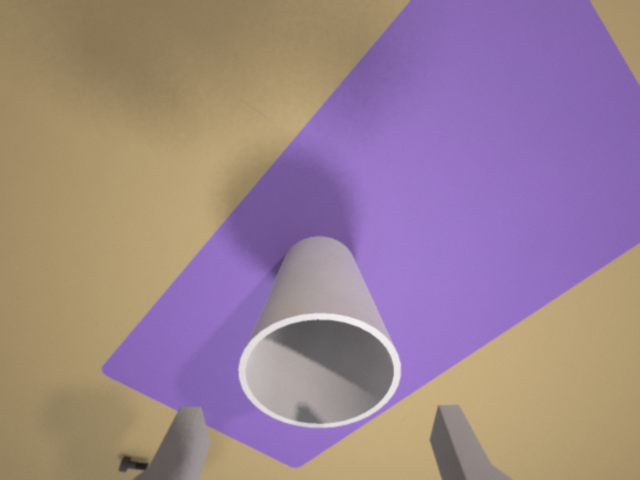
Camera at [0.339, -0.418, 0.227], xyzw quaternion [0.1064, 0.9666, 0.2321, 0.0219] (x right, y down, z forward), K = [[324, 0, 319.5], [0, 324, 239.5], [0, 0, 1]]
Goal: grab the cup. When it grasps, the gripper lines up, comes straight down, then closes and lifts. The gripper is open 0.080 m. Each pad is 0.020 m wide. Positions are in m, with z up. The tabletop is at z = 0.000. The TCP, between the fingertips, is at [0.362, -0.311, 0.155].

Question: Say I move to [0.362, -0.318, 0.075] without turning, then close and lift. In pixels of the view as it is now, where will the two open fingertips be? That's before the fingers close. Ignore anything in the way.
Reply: [243, 280] and [386, 279]

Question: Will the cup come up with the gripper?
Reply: No.

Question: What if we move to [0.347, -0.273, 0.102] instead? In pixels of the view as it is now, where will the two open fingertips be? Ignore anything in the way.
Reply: [286, 371] and [433, 370]

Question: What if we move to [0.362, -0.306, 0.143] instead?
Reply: [219, 402] and [424, 401]

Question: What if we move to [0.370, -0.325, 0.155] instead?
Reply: [165, 402] and [404, 400]

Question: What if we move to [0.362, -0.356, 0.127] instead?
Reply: [184, 276] and [401, 274]
